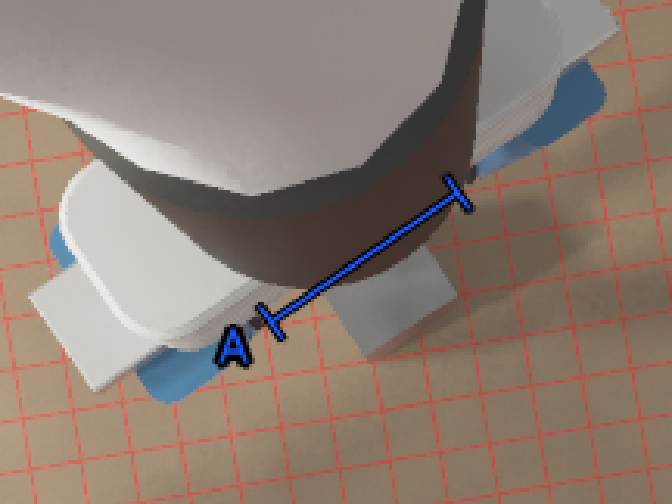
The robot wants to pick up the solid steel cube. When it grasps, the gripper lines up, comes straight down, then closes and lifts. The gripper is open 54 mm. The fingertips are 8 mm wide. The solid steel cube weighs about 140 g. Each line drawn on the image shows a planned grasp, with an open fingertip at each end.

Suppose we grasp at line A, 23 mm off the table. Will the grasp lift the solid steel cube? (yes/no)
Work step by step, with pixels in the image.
Open fingertips: (270, 322) and (457, 193)
Way in: clear.
The fingers overlap it by 3 mm from their tips.
Width at the pads: 26 mm
Once gripped, the pads press on it head-on.
Weight: about 140 g
Center of mass: (382, 285), 7 mm horizontally from the middle of where it's gripped
The pads can hold that.
Answer: yes
